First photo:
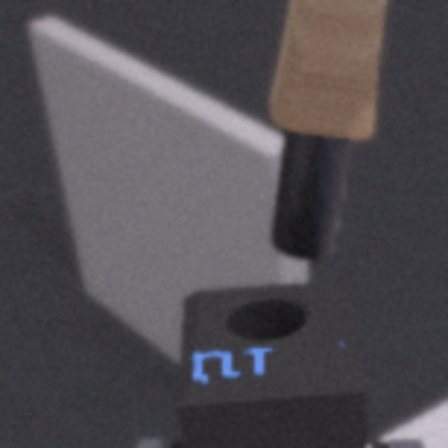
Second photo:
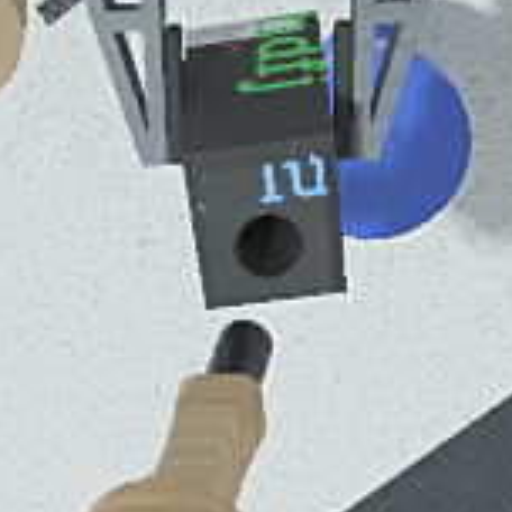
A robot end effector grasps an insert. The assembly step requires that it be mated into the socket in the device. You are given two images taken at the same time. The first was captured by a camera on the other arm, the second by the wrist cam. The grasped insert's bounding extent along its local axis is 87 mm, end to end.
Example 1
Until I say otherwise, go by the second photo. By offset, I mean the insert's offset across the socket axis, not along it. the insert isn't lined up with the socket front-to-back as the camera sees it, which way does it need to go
forward, toward the camera

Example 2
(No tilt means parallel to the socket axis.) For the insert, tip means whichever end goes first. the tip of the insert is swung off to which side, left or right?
right

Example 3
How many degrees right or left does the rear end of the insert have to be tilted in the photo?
12° right.

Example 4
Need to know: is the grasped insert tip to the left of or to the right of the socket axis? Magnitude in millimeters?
left, 3.7 mm

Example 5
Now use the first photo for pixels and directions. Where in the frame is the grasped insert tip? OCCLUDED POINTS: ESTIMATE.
[302, 245]

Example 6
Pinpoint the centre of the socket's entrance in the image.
[266, 316]

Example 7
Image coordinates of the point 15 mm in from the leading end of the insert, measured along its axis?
[319, 126]

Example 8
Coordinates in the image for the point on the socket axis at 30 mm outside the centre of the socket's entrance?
[238, 48]

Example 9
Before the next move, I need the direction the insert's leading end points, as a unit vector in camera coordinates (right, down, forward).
[-0.17, 0.76, 0.62]

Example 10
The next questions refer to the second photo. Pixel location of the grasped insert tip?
[246, 343]

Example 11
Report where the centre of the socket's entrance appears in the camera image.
[269, 248]

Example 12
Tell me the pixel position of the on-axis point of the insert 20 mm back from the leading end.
[217, 426]

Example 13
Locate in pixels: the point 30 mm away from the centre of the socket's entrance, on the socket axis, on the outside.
[276, 373]

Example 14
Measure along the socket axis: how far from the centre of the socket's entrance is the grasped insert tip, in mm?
1.8 mm

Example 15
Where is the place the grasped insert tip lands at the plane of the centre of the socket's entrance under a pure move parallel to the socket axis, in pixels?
[245, 335]

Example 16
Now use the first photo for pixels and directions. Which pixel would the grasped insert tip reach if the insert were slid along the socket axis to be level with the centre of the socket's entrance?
[303, 258]

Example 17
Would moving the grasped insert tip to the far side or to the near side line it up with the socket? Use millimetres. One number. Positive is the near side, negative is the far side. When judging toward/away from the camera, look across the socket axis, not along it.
12.4
